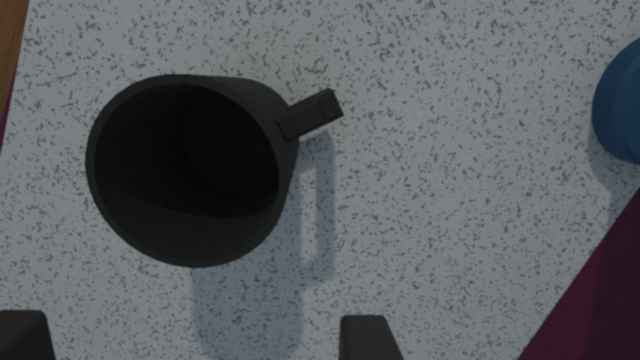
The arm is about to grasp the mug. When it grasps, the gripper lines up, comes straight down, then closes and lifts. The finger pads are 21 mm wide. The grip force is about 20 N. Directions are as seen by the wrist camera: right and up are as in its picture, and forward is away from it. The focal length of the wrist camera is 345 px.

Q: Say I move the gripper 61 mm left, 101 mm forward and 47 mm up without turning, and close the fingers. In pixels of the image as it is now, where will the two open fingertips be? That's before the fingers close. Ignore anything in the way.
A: (87, 159) and (207, 162)

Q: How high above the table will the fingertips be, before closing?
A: 64 mm

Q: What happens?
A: It's held firmly, and lifts cleanly.
